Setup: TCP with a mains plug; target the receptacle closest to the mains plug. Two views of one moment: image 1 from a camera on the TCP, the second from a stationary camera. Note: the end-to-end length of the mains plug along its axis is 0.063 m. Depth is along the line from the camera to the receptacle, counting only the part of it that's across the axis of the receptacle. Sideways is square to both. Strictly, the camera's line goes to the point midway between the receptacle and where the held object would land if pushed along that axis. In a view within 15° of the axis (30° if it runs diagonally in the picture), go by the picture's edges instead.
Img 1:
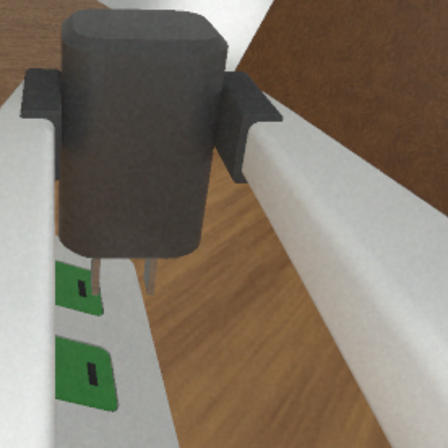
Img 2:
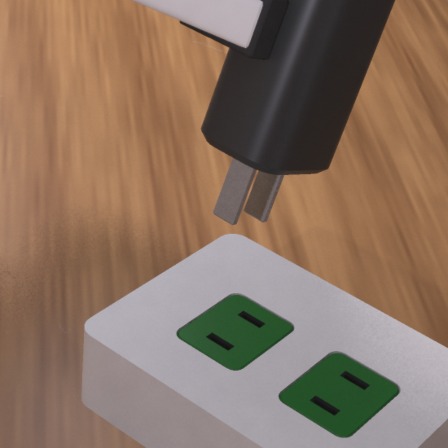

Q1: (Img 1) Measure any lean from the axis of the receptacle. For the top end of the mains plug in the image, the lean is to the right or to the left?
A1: left

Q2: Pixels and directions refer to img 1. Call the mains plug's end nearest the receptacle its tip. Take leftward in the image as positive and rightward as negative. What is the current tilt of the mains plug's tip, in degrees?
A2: -19°

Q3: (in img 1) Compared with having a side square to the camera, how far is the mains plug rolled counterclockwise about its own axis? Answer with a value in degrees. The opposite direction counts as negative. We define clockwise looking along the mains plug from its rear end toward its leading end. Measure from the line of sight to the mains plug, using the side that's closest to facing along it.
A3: 9

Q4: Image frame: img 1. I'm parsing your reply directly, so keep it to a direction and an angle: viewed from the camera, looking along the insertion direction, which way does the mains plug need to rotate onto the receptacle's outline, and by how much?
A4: counterclockwise 2°

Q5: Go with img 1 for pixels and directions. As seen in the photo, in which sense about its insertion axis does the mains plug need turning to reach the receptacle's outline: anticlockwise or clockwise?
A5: anticlockwise

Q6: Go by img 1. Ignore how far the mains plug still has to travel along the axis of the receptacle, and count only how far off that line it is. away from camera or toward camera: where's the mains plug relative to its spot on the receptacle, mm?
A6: toward camera, 3.5 mm

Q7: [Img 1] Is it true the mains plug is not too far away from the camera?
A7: Yes

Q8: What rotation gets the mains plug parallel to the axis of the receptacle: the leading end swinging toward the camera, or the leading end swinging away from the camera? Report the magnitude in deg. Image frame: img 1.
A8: 9 degrees toward
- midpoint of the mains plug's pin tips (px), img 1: (121, 287)
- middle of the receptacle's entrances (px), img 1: (69, 368)
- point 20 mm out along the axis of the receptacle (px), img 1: (100, 313)
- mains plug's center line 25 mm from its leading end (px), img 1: (128, 195)
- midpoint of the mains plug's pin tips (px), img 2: (239, 218)
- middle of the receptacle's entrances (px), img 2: (235, 330)
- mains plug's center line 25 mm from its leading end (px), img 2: (276, 121)
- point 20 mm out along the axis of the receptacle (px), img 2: (244, 266)
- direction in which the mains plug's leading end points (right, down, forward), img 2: [-0.33, 0.88, 0.34]
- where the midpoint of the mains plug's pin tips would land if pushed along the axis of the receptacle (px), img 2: (225, 322)
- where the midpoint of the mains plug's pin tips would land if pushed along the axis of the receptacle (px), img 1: (69, 379)
